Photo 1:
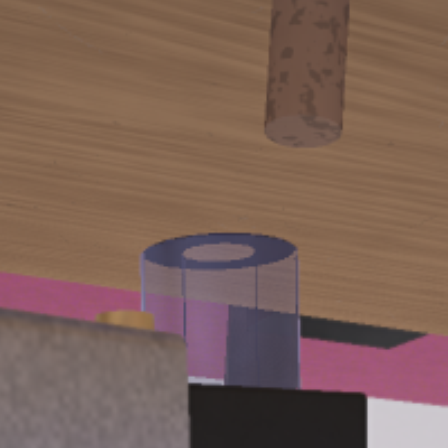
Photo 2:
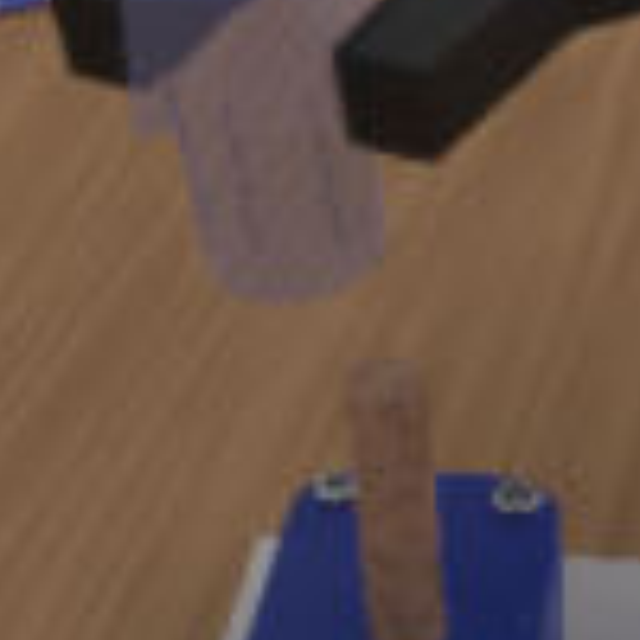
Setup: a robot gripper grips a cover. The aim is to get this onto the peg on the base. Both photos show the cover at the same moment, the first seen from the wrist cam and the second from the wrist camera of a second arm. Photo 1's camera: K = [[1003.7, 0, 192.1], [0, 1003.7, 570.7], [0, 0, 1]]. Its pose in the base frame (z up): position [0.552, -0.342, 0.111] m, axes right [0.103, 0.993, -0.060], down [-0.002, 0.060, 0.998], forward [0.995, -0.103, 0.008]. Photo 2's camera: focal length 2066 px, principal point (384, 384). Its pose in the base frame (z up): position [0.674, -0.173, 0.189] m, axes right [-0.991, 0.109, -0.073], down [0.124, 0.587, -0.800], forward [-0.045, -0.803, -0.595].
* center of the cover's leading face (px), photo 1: (218, 252)
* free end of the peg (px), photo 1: (302, 132)
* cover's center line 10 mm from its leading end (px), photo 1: (221, 337)
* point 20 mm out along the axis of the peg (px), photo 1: (292, 311)
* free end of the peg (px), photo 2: (384, 380)
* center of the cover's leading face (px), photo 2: (299, 247)
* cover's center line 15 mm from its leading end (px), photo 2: (273, 128)
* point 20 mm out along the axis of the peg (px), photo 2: (369, 216)
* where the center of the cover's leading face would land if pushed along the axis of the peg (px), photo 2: (309, 337)
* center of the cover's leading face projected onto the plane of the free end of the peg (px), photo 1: (224, 156)
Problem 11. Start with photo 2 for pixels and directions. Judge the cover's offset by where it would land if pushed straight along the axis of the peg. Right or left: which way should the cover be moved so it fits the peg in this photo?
right
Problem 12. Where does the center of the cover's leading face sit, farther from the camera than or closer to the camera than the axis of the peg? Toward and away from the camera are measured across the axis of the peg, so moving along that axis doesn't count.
farther
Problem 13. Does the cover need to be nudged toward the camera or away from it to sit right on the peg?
Toward it
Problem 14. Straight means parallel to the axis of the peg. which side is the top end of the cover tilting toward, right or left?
left
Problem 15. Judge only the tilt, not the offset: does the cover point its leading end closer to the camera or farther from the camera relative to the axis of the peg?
farther
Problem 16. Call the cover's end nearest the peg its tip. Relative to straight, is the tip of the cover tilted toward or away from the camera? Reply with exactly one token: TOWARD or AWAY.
AWAY
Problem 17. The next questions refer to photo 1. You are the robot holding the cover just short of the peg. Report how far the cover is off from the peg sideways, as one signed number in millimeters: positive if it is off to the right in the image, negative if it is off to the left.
-8.8 mm
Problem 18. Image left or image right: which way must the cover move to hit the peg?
Image right
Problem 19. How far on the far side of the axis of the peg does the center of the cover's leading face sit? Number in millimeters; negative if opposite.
7.6
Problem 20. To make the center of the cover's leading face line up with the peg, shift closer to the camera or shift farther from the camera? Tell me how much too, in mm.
7.6 mm closer
